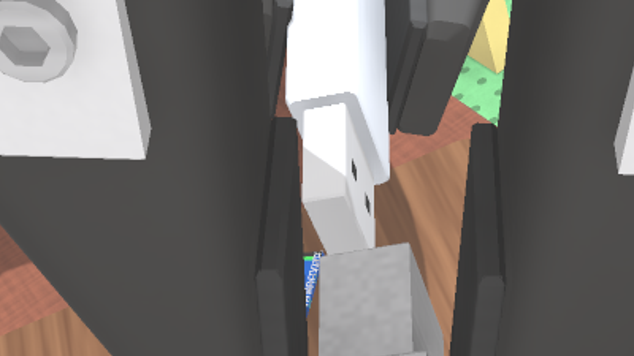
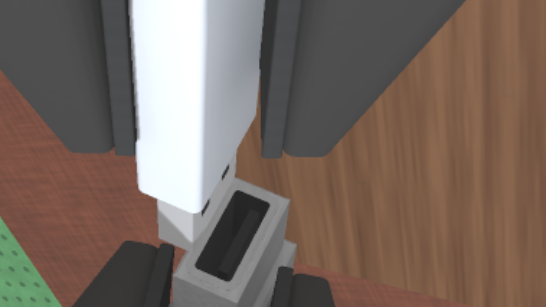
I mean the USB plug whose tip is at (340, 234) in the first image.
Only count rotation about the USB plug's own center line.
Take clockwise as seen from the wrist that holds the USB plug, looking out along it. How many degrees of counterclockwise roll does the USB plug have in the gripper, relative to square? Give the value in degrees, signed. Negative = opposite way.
-25
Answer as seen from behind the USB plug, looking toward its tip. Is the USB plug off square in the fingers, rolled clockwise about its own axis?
yes
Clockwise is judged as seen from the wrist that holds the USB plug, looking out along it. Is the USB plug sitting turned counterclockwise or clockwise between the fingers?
clockwise
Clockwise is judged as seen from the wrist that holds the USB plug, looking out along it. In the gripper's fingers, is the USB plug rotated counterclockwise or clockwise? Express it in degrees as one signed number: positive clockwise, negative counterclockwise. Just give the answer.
25
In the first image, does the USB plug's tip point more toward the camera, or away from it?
toward
